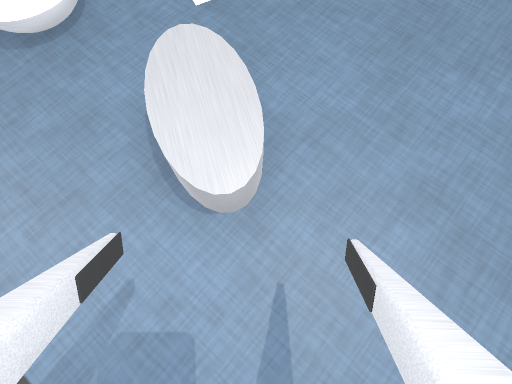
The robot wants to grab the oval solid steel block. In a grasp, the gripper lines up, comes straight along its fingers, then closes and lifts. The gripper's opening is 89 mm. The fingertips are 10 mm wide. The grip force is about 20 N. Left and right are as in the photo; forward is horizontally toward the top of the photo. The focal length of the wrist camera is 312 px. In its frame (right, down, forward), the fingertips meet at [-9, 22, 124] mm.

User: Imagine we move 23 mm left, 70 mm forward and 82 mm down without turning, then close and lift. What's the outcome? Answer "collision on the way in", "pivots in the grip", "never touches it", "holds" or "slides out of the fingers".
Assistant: slides out of the fingers

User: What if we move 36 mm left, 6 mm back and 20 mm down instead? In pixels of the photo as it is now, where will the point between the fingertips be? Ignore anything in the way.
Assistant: [157, 268]

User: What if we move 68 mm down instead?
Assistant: [241, 269]

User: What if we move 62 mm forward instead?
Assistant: [237, 114]

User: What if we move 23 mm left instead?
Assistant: [175, 246]
